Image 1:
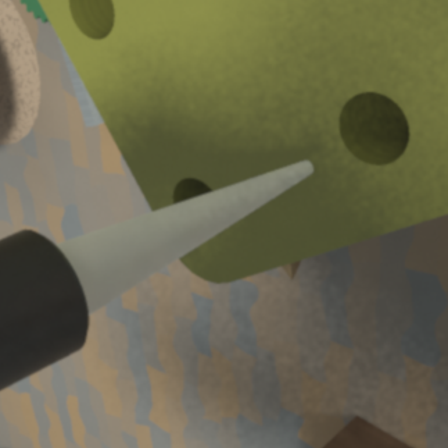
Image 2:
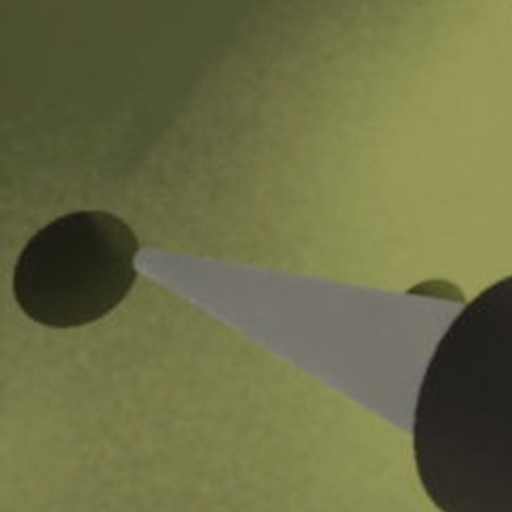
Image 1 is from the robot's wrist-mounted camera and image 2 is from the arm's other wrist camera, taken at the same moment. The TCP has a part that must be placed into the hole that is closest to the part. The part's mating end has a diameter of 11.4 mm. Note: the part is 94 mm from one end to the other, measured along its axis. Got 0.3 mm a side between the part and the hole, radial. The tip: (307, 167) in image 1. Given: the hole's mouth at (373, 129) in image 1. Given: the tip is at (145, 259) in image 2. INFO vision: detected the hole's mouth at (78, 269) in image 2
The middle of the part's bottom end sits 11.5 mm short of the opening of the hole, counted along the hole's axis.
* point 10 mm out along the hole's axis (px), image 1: (337, 153)
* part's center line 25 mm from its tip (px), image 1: (184, 226)
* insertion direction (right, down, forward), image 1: [0.73, -0.47, 0.49]
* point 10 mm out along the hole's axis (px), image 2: (118, 305)
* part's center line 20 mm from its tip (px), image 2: (272, 307)
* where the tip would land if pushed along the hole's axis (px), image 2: (98, 221)
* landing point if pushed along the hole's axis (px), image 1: (348, 140)

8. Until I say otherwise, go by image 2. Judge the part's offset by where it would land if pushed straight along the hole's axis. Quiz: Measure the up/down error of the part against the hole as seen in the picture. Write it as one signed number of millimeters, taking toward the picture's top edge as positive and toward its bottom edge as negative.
+4 mm

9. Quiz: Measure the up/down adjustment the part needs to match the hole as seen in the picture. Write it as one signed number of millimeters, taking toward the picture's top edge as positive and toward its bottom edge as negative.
-4 mm

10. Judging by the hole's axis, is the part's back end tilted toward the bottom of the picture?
no

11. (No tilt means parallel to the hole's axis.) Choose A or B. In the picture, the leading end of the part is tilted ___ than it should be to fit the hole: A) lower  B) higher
A

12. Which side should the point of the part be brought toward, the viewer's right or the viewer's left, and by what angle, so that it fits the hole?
The viewer's right, 9°
